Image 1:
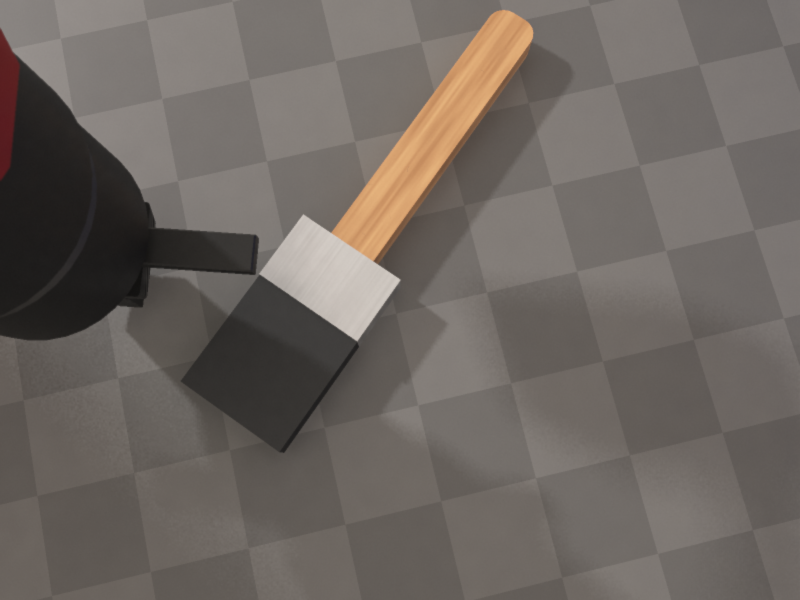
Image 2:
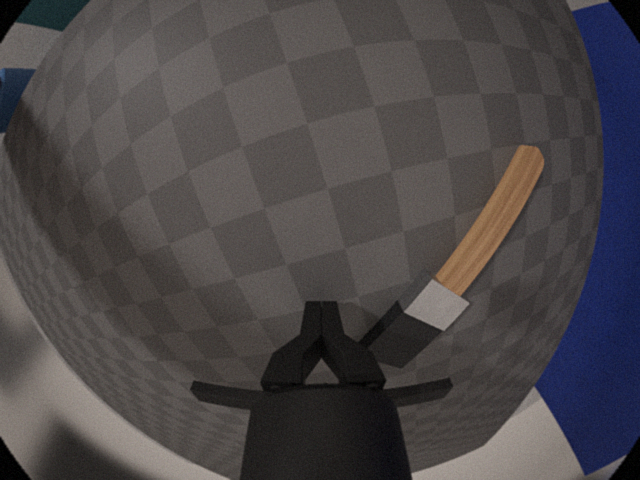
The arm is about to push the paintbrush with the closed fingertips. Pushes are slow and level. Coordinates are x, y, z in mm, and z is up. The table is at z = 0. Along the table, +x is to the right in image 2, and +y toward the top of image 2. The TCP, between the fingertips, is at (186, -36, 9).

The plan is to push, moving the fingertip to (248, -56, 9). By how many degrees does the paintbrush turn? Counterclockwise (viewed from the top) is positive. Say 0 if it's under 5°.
18
